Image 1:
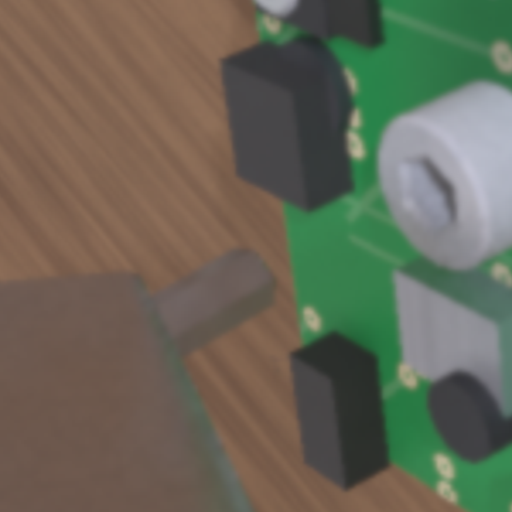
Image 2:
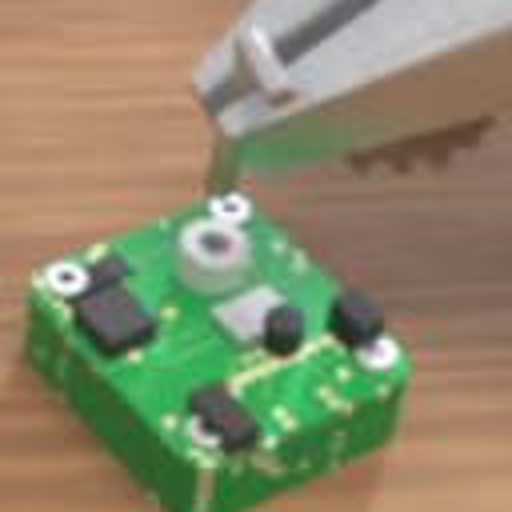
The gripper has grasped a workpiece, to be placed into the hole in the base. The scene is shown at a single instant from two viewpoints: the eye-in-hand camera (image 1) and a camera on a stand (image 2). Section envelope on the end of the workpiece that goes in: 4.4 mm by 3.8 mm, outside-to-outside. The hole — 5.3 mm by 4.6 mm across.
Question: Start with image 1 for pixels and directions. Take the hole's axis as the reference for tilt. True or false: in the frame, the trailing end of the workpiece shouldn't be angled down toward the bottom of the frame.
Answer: True
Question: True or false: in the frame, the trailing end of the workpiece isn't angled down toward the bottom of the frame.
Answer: False
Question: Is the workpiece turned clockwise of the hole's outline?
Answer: Yes.
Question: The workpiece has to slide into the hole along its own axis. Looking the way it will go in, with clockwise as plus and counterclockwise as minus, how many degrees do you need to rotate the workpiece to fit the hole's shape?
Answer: -13°
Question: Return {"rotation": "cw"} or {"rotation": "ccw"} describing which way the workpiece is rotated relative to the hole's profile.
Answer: {"rotation": "cw"}
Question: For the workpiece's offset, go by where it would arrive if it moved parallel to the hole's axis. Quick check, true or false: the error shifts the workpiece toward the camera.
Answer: False
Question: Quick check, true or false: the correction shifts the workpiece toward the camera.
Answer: True
